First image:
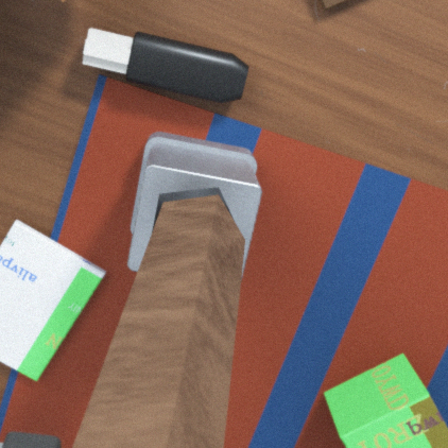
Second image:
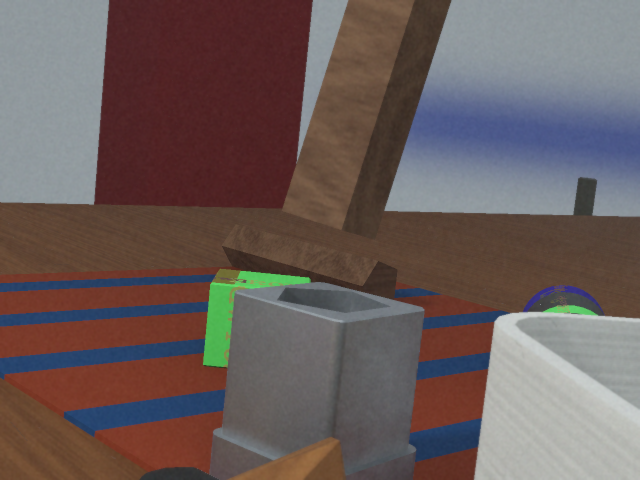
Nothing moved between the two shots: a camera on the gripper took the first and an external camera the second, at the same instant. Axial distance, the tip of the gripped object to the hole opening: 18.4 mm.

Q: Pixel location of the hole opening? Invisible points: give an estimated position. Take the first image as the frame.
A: (193, 229)
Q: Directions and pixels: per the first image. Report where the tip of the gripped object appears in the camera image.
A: (198, 232)
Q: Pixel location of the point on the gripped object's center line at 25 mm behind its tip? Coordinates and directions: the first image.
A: (186, 284)
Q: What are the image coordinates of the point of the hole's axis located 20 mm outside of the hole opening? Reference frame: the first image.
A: (194, 252)
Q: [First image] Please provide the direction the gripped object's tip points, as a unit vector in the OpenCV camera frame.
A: [0.14, -0.43, 0.89]
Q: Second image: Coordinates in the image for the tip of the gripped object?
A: (323, 223)
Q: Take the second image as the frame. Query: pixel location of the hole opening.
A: (330, 299)
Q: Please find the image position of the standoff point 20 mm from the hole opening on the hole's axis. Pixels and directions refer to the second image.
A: (339, 216)
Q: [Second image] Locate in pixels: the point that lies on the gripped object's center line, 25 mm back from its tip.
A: (356, 121)
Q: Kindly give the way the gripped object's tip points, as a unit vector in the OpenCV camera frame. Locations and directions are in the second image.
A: [-0.30, 0.95, 0.03]
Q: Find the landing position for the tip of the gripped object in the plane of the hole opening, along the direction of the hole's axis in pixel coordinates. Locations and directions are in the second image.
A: (315, 301)
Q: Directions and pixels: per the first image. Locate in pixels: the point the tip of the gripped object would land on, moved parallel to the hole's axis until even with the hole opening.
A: (197, 212)
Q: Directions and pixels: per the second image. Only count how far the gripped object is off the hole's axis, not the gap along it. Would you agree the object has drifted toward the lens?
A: Yes
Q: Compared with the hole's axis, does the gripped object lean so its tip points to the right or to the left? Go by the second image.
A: left
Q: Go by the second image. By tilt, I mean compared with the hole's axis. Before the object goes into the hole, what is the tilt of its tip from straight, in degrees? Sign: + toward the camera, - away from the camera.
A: +6°
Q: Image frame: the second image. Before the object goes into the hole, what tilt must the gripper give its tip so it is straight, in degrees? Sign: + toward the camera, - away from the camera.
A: -6°
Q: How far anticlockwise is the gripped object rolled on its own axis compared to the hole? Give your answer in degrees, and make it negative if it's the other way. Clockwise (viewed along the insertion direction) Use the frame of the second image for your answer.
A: 4
